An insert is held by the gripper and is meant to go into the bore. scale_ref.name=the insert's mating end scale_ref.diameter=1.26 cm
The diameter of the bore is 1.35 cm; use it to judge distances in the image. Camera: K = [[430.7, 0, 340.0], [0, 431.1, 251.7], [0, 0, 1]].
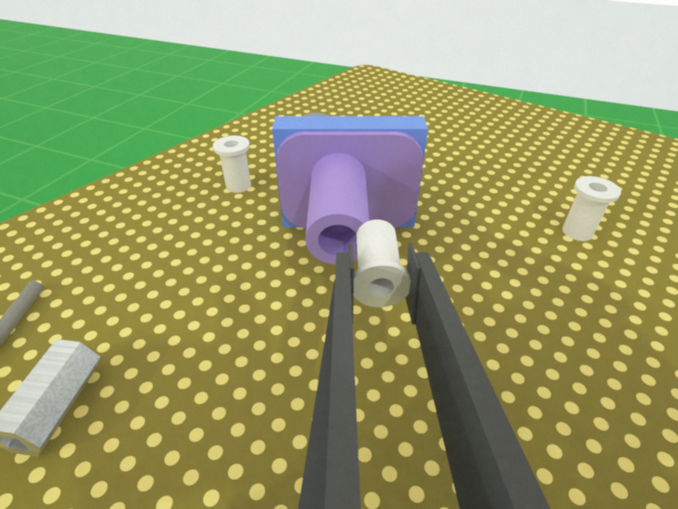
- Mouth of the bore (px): [338, 240]
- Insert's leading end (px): [376, 235]
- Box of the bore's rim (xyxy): [318, 224, 357, 255]
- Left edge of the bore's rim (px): [318, 241]
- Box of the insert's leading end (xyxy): [356, 219, 395, 249]
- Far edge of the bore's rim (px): [339, 255]
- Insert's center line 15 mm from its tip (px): [379, 266]
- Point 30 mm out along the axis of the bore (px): [337, 307]
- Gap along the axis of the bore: 3 mm
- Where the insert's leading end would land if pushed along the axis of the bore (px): [375, 229]
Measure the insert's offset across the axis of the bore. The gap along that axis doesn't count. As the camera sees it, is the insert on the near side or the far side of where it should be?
the near side
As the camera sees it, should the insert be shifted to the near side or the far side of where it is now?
the far side
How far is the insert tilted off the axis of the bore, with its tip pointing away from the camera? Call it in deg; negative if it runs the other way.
0.0
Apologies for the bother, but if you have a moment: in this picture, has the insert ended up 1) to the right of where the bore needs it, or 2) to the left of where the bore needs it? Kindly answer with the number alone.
1
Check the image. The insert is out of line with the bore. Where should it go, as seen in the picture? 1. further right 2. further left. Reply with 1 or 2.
2
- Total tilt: 0.0°
